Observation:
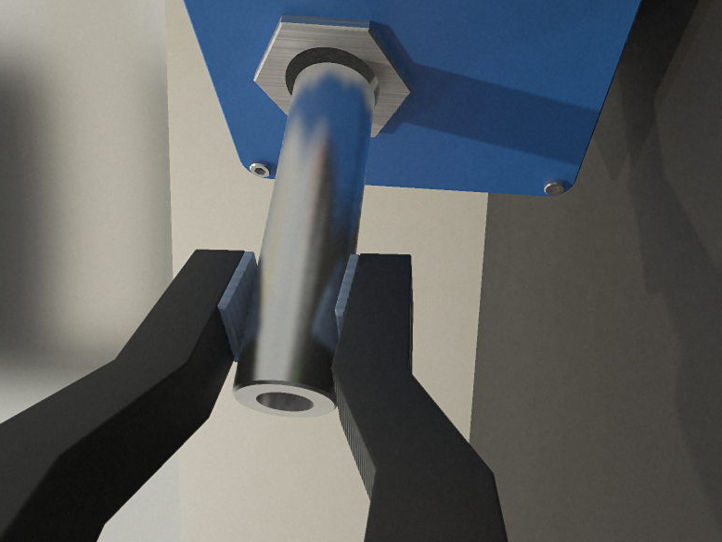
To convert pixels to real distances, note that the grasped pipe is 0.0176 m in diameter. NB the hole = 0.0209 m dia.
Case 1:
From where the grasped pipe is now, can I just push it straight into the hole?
Yes. It's lined up and straight, so guide it straight in.
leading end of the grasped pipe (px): (334, 95)
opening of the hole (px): (332, 86)
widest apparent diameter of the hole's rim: 97 px
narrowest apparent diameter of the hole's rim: 71 px
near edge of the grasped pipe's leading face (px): (339, 64)
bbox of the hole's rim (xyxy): [285, 47, 379, 121]
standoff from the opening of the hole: 3 mm
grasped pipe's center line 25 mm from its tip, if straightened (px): (320, 185)
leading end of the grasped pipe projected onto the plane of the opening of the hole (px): (336, 84)
